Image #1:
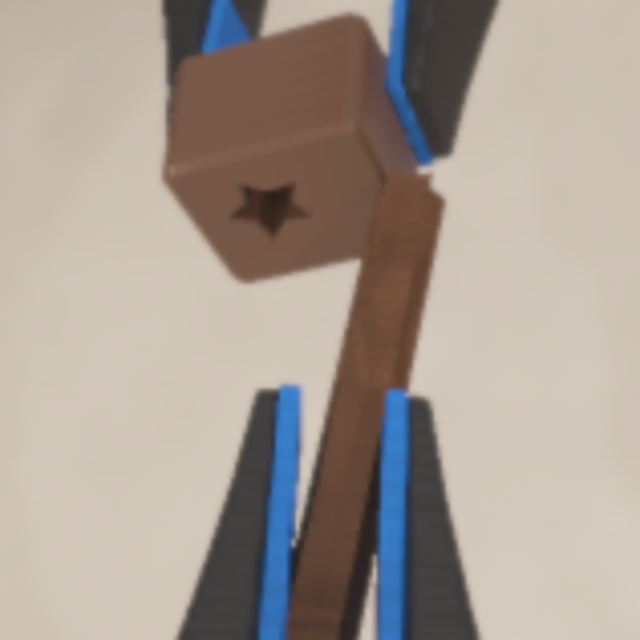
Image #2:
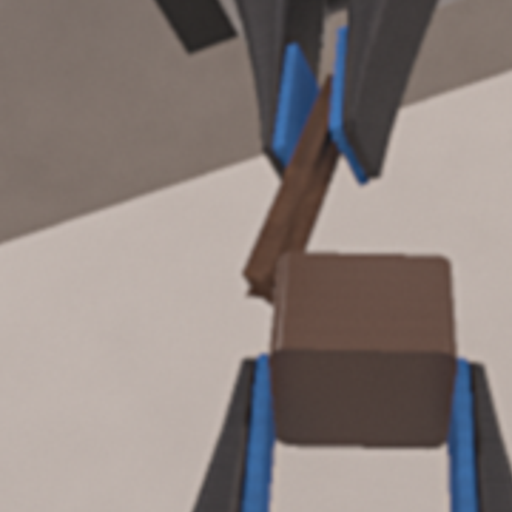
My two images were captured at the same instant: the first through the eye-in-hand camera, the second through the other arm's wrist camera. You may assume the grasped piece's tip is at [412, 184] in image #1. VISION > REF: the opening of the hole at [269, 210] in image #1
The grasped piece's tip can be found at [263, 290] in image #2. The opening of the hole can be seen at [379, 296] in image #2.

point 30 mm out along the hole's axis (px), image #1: [250, 421]
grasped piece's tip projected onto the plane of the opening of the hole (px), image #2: [262, 295]
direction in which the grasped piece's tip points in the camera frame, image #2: [-0.20, 0.72, -0.66]

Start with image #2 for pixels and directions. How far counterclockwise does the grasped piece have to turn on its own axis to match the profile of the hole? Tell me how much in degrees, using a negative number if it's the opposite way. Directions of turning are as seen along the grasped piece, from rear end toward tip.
+2

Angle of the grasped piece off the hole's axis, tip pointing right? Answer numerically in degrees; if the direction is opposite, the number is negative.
-11

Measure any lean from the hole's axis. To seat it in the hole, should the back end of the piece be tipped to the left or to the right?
left
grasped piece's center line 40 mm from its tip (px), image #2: [323, 141]
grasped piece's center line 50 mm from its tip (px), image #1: [324, 592]
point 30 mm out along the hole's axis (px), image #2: [380, 171]

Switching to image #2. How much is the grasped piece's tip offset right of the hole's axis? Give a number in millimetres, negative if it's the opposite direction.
-17.9

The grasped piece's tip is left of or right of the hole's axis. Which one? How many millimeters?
left, 17.9 mm
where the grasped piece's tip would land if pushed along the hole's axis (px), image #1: [412, 178]
